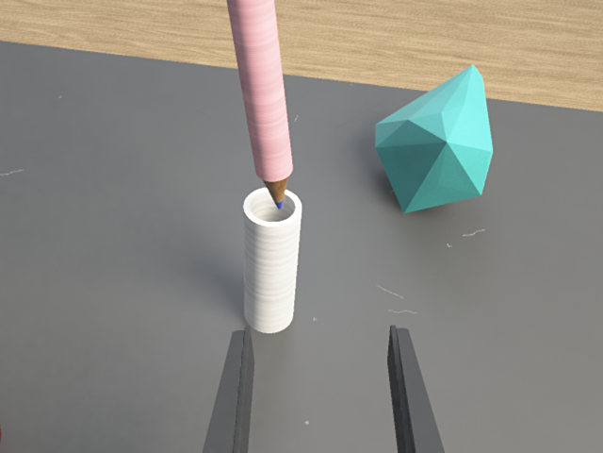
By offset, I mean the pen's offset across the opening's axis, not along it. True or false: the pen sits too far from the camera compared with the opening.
False
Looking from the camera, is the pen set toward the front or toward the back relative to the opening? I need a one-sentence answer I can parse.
It is set toward the front.
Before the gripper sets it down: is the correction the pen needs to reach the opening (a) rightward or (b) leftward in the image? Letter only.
b
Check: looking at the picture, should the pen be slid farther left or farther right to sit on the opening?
Farther left
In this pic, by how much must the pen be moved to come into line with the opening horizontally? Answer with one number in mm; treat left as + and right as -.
+2.2 mm
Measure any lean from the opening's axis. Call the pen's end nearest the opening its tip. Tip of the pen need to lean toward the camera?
Yes
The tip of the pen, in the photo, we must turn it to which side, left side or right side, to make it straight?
left
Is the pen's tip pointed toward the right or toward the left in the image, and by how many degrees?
Toward the right, 8°
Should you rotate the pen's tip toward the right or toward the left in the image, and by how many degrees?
Toward the left, 8°
